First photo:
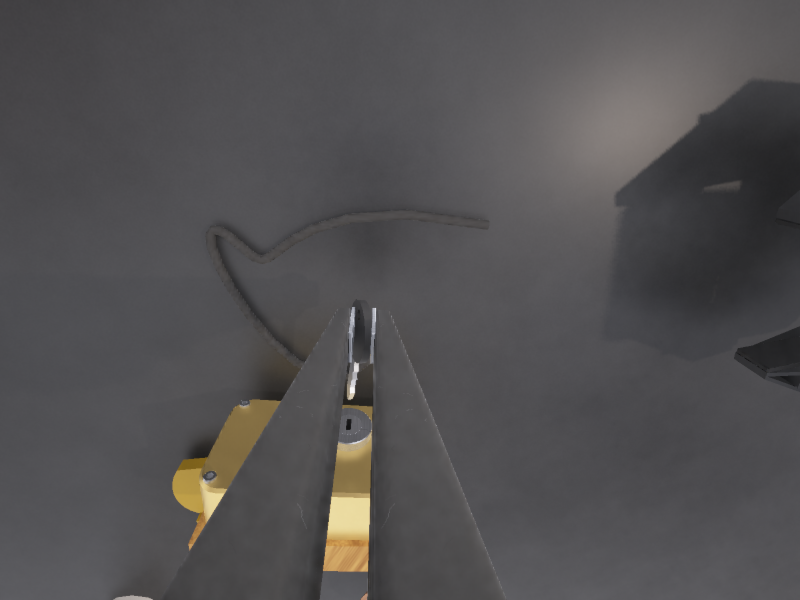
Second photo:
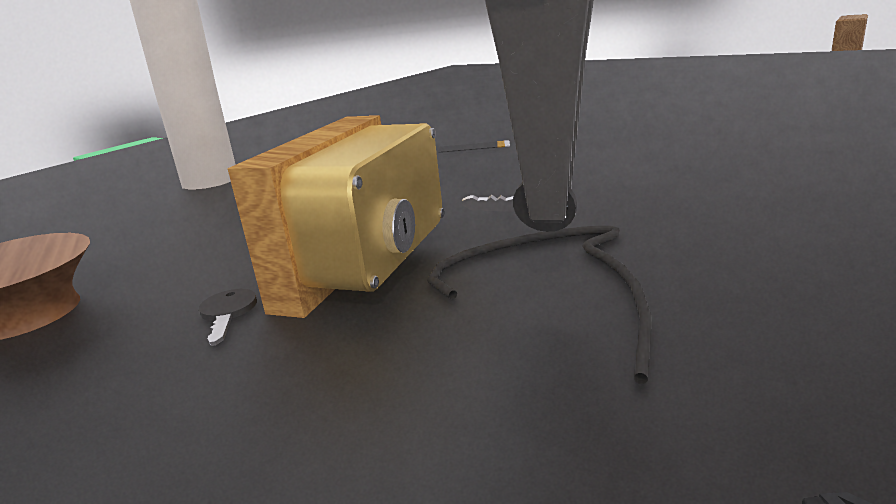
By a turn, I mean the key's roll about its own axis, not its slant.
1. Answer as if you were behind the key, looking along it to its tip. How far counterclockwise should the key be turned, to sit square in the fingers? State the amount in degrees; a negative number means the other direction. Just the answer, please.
-16
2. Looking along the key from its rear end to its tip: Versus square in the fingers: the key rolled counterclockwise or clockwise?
Counterclockwise
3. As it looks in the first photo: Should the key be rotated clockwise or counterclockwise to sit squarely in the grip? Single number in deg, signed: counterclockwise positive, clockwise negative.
-16
